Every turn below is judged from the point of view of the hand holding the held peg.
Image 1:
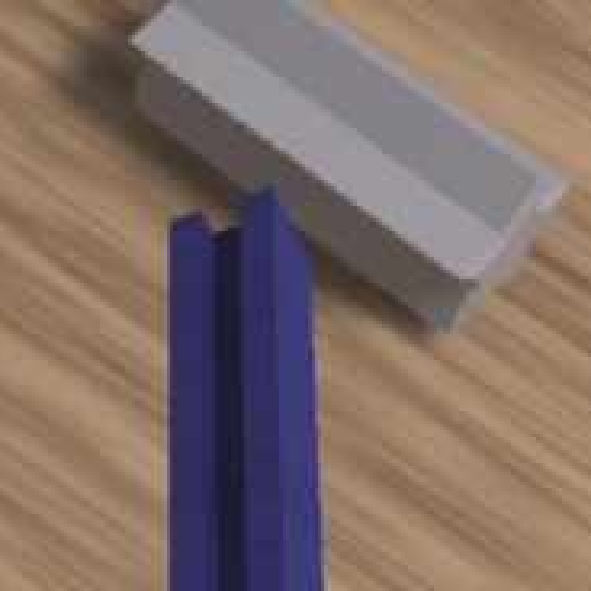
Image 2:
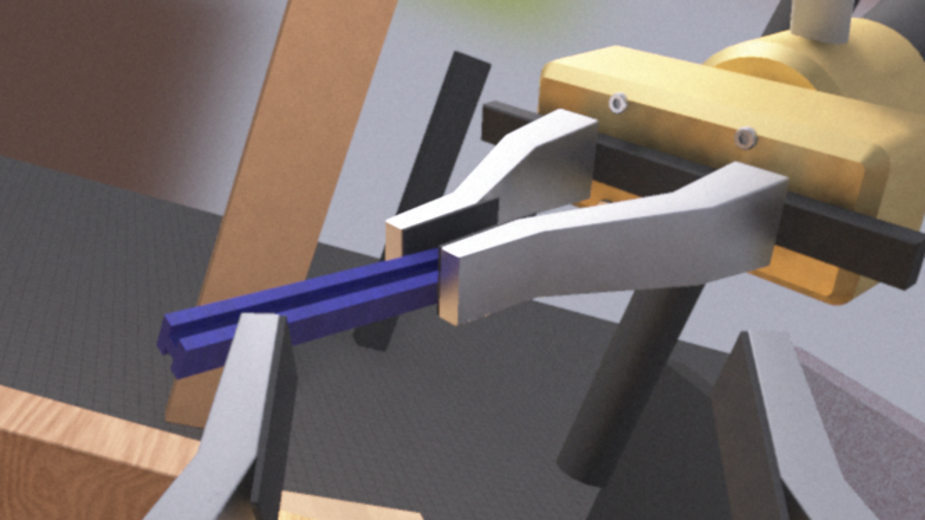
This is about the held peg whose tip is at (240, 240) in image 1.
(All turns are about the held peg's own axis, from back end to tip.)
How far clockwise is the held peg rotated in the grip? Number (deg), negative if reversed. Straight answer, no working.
-26
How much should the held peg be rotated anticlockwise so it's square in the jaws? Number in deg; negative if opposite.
-26
